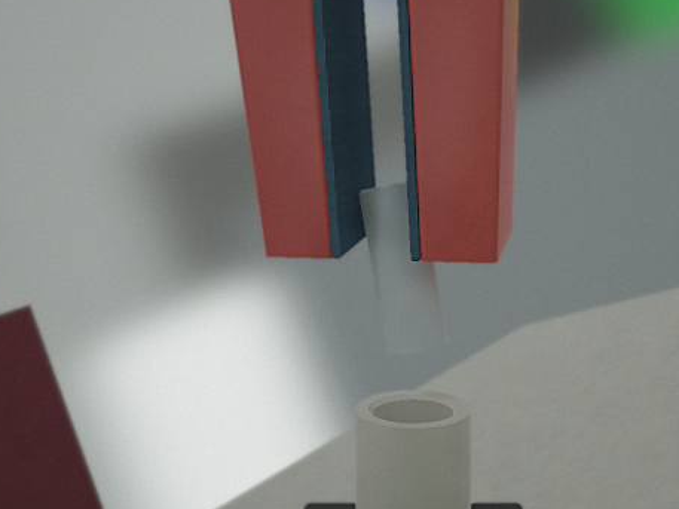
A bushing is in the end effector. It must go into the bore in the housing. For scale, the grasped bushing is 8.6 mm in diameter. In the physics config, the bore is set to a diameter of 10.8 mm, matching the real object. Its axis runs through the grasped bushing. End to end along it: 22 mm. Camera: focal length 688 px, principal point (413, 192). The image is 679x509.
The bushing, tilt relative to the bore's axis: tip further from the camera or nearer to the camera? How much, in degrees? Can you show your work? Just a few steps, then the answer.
If it were straight, the bushing would be seen about 76° from end-on
It's seen about 79° from end-on
Its back end leans 79 - 76 = 3° further from the camera, so its tip points nearer to the camera
Answer: 3 degrees nearer
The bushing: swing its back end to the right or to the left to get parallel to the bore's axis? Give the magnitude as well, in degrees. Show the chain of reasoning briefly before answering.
Tip at (417, 346)
20 mm back along its center line: (391, 202)
If it were straight, that would be at (417, 200)
The difference has a component of 25.9 px to the left
At about 7.28 px/mm, that's 25.9 / 7.28 = 3.6 mm
Its back end leans asin(3.6 / 20) = 10° that way, so its tip points to the right
Answer: 10 degrees right
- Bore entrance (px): (413, 407)
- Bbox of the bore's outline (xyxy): [373, 395, 453, 421]
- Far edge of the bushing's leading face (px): (417, 340)
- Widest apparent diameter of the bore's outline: 80 px
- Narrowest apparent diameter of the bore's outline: 27 px
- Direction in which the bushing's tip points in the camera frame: [0.18, 0.98, -0.03]
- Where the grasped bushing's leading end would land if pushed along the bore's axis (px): (417, 402)
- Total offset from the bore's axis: 2.0 mm
